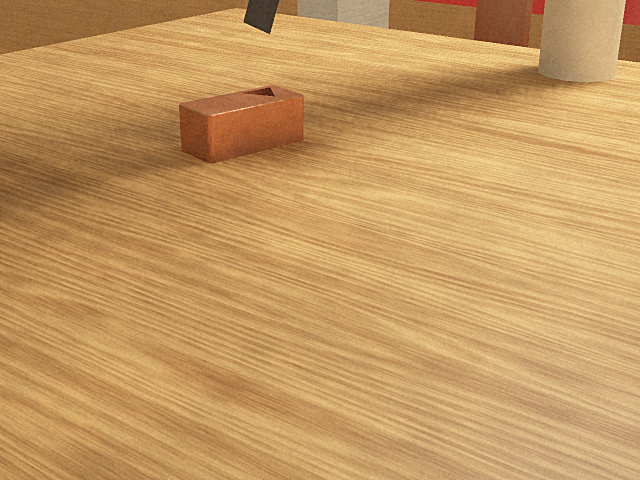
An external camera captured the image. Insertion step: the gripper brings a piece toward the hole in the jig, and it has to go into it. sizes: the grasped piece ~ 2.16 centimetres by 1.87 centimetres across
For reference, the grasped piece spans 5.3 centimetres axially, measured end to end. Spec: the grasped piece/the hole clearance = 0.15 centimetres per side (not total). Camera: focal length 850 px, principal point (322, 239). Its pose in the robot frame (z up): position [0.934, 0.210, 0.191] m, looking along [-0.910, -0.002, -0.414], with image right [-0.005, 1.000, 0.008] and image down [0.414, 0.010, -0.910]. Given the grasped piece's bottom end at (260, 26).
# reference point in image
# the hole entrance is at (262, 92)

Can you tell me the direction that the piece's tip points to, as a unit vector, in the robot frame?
[-0.13, -0.28, -0.95]
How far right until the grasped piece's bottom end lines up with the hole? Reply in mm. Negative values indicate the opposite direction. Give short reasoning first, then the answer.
Tip at (260, 26), hole at (262, 92)
Gap along the axis ≈ 47.1 mm
Pushed straight in, it lands at (262, 92)
Its miss has a component of 0.0 px left
Scale that way ≈ 1.39 px/mm
Offset = 0.0 / 1.39 = 0.0 mm
Answer: 0.0
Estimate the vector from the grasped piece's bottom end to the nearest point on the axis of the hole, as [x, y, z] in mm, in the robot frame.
[-1.9, -0.1, 0.0]
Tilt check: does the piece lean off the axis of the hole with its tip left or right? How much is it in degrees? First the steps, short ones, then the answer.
Tip at (260, 26)
10 mm back along its center line: (264, 13)
If it were straight, that would be at (260, 12)
The difference has a component of 3.9 px right
At about 1.44 px/mm, that's 3.9 / 1.44 = 2.7 mm
Its back end leans asin(2.7 / 10) = 16° that way, so its tip points left
Answer: Left, 16°
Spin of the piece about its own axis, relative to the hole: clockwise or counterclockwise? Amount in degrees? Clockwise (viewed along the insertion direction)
Clockwise, 4°
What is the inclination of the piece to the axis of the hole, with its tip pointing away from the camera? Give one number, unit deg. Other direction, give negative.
+9
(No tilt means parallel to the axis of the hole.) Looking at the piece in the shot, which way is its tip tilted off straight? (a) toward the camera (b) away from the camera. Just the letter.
b
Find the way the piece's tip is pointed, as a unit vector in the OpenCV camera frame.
[-0.29, 0.81, 0.52]
